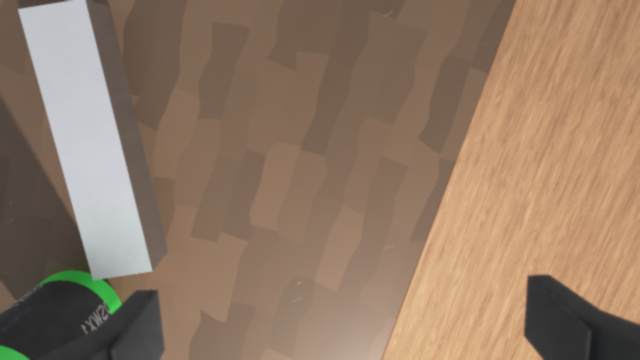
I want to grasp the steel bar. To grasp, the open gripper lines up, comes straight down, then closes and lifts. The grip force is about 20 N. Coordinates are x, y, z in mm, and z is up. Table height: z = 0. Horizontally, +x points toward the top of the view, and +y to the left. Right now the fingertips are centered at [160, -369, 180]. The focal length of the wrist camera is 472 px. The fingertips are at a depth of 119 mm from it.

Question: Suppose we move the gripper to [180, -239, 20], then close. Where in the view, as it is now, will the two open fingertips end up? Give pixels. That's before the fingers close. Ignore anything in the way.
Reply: [16, 149] and [178, 143]

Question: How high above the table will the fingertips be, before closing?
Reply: 20 mm

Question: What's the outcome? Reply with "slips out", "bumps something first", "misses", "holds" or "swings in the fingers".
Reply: holds
